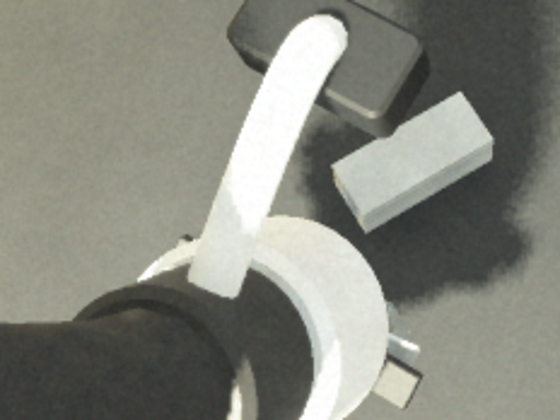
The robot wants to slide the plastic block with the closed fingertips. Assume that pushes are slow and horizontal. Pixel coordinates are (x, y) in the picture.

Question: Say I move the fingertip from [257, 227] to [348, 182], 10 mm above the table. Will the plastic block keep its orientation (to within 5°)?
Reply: Yes.
